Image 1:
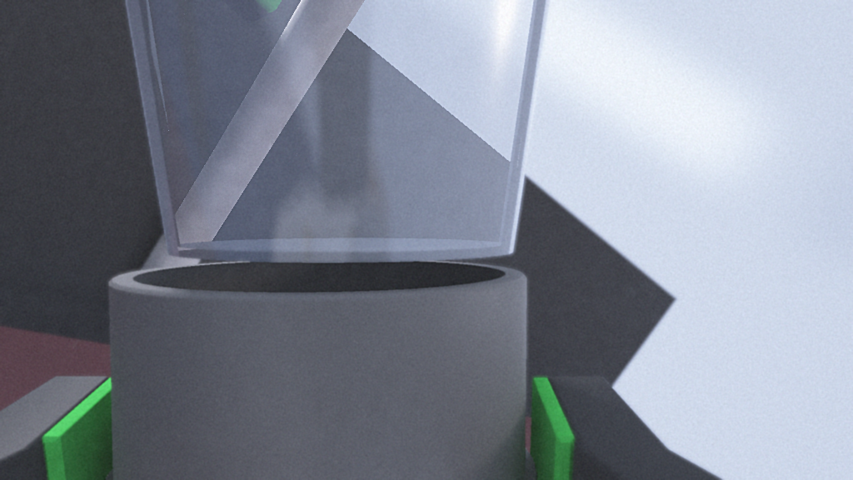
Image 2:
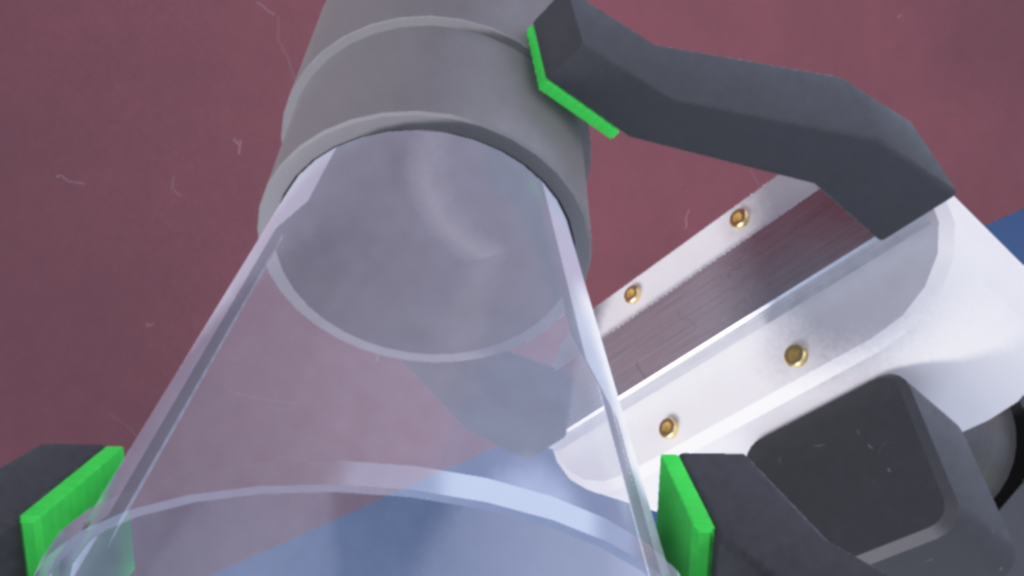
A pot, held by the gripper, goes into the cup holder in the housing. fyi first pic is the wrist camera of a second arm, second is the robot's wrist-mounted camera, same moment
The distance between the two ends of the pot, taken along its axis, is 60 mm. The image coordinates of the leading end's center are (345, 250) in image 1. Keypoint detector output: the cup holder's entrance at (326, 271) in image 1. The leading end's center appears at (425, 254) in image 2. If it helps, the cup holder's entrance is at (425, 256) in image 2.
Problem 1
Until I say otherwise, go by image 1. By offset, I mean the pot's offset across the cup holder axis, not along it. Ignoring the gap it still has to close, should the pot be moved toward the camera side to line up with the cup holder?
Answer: Yes

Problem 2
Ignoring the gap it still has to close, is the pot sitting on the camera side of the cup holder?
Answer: No

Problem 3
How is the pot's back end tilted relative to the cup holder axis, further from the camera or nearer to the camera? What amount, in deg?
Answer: 0°

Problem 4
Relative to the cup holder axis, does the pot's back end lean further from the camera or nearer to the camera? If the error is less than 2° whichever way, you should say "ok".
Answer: ok

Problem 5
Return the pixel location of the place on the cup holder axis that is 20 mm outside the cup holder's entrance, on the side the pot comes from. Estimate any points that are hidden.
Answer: (325, 117)

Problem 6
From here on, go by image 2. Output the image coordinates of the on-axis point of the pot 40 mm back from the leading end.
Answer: (396, 484)

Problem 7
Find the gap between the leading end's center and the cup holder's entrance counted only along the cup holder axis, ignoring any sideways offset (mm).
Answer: 2.7 mm

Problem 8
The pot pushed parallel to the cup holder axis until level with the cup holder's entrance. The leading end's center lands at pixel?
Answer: (427, 243)

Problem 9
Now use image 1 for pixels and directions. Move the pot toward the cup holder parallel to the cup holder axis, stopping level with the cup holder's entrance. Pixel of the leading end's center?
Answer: (345, 270)
